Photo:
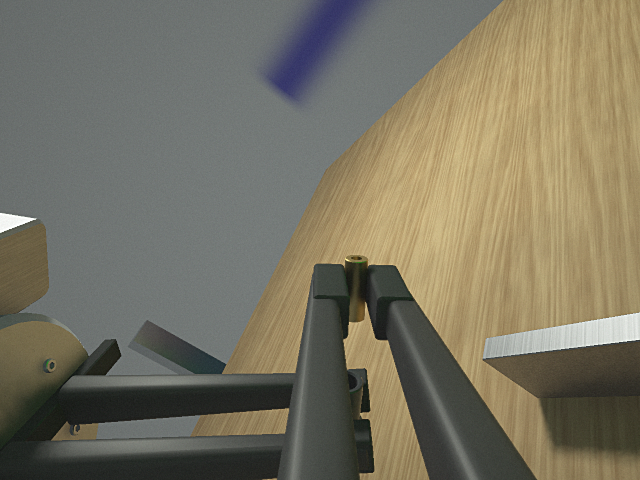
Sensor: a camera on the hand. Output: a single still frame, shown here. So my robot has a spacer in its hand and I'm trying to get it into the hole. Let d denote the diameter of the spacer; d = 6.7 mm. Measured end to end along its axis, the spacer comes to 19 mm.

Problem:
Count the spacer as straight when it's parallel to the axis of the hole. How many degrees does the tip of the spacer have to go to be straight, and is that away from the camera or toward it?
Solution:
4°, away from the camera
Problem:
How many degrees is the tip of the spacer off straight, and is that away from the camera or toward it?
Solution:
4°, toward the camera
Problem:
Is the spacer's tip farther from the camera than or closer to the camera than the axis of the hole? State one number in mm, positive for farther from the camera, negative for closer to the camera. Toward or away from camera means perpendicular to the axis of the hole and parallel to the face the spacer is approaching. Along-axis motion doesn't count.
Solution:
8.2
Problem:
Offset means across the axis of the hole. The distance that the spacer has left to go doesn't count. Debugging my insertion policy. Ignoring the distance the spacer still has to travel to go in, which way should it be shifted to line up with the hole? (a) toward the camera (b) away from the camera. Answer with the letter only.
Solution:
a
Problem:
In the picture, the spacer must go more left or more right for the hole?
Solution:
More left
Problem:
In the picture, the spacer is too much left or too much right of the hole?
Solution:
Too much right
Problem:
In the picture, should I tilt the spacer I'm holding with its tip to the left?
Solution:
Yes
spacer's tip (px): (353, 317)
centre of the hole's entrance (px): (345, 380)
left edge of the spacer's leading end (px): (342, 316)
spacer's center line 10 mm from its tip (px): (355, 286)
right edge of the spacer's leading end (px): (364, 318)
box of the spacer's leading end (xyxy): [342, 312, 364, 322]
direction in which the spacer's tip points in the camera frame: [-0.03, 0.96, 0.29]
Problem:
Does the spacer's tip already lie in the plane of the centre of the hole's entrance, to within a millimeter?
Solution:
no
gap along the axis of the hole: 16.8 mm
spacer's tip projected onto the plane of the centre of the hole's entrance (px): (348, 363)
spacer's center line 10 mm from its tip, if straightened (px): (356, 287)
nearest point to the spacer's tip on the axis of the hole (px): (349, 331)
